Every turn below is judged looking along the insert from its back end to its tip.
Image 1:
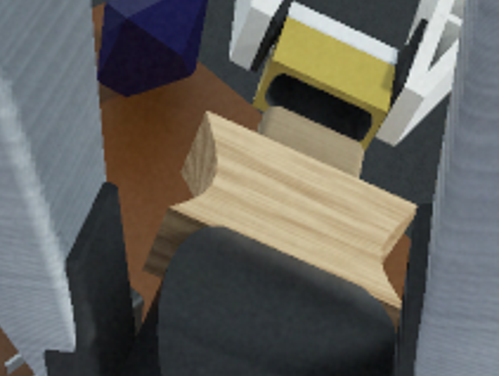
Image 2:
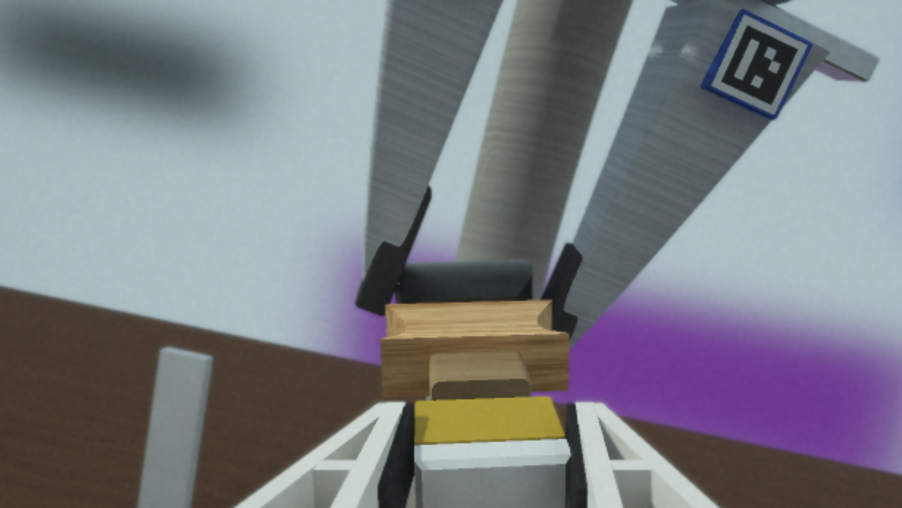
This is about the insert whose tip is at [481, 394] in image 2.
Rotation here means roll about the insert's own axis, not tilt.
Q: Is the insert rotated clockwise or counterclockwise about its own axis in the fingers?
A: Clockwise

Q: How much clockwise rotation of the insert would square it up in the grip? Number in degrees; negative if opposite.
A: -23

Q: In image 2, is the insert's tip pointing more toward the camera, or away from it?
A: Toward
